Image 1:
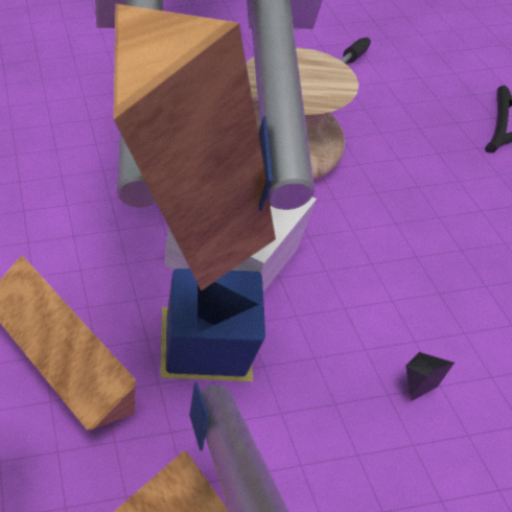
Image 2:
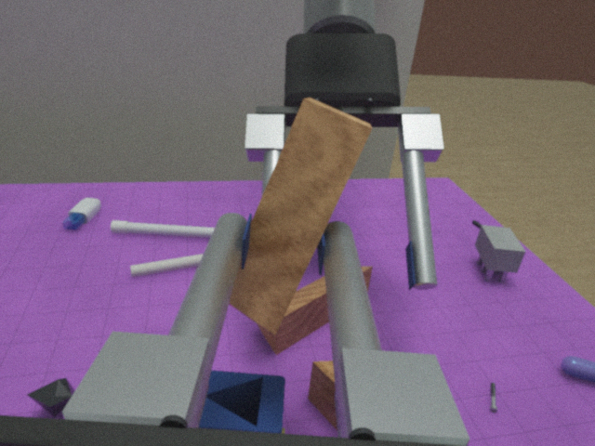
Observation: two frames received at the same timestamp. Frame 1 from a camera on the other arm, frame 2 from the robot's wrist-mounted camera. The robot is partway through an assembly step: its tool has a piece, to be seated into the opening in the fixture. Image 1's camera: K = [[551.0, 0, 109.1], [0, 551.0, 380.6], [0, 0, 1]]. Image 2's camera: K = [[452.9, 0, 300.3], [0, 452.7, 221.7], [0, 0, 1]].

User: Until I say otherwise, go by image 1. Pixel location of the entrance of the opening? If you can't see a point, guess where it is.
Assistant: (217, 302)
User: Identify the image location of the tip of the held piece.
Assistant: (225, 249)
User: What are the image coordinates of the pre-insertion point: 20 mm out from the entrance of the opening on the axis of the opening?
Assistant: (225, 277)
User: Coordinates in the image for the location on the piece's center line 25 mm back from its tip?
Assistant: (212, 213)
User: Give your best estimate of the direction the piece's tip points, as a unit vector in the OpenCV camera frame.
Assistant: [0.35, 0.25, 0.90]
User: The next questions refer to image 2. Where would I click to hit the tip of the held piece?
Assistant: (256, 313)
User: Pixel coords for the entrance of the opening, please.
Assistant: (241, 398)
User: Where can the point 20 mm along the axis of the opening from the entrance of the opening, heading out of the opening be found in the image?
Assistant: (242, 365)
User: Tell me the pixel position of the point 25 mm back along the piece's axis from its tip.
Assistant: (278, 264)
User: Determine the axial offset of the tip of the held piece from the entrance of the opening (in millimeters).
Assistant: 45.2
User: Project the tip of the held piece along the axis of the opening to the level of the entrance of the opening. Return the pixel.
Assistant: (251, 391)
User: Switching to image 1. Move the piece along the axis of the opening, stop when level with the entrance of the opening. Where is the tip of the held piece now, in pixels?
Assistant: (208, 312)
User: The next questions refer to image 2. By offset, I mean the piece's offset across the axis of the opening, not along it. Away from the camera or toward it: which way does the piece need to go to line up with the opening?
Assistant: toward
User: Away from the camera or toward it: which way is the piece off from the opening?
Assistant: away
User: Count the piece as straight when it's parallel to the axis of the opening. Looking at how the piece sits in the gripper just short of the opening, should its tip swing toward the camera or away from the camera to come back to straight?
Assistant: Its tip should swing 7° away from the camera.
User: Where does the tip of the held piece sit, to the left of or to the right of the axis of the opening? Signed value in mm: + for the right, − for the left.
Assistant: 4.8
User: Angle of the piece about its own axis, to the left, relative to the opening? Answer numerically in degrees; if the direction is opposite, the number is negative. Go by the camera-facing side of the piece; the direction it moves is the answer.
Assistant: -1
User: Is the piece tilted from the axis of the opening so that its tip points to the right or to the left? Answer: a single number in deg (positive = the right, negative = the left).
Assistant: -19
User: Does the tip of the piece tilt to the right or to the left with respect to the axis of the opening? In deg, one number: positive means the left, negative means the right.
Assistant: 19
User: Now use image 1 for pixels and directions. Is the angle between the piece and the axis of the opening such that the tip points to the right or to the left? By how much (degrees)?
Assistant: 16° right
